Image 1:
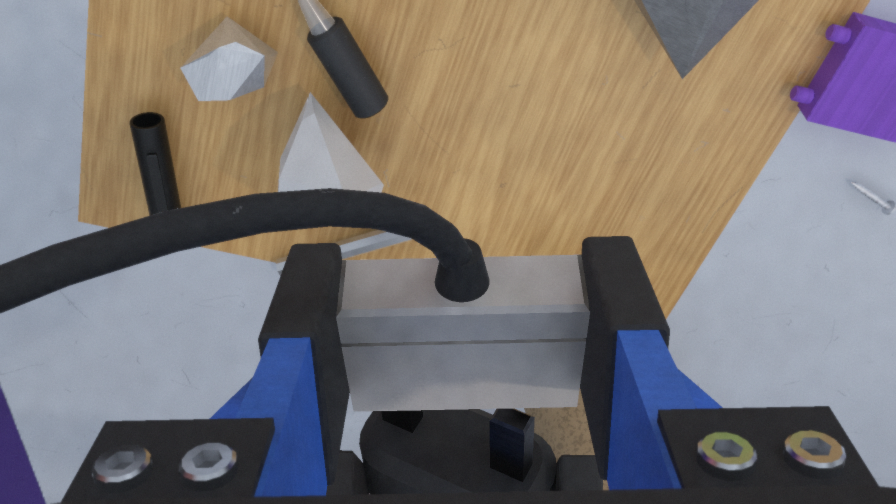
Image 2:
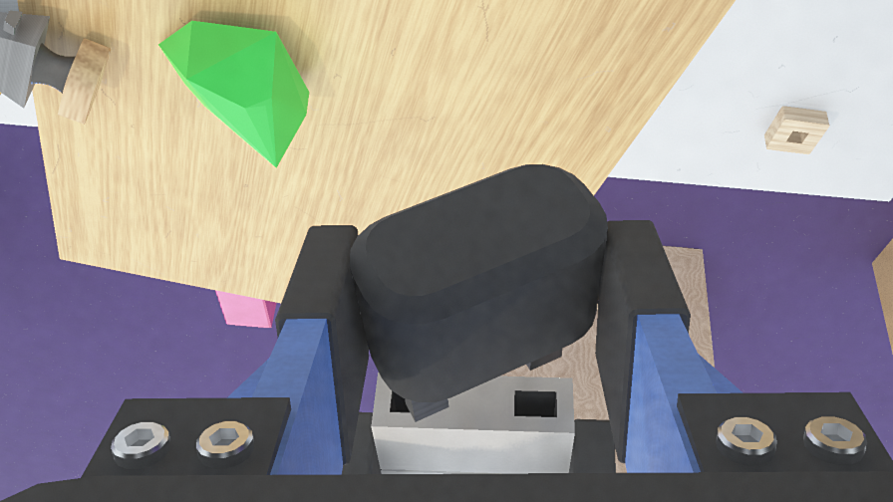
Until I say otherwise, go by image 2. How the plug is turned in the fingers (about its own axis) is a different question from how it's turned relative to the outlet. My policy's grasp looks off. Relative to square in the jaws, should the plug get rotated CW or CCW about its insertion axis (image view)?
CW

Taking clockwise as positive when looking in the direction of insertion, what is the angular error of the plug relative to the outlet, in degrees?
-29°

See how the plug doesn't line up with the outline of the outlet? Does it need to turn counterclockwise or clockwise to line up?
clockwise

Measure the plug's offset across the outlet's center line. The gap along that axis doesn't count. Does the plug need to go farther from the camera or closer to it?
Closer to the camera, by 1.2 mm.

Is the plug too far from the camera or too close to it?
Too far from the camera, by 1.2 mm.

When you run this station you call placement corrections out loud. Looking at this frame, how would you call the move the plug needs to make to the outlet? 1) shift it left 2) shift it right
1

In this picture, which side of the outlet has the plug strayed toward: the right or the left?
It has strayed toward the right.
